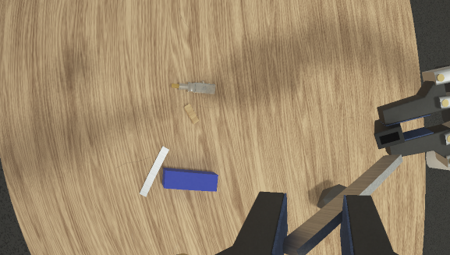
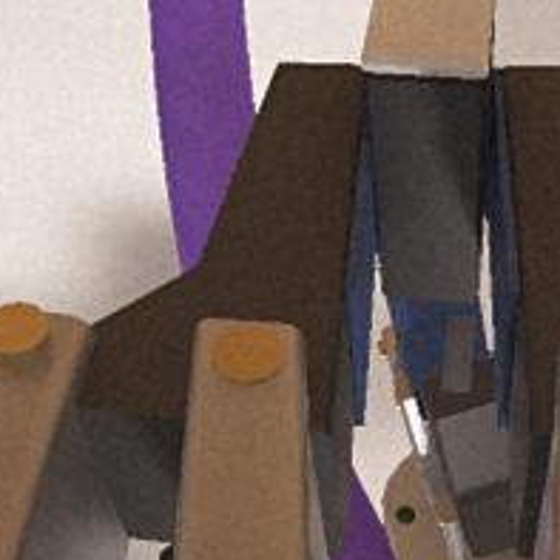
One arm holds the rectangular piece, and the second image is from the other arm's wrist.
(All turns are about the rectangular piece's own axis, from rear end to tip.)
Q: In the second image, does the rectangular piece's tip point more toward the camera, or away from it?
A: Toward
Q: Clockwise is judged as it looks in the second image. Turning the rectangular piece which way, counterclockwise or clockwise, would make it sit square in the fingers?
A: Counterclockwise
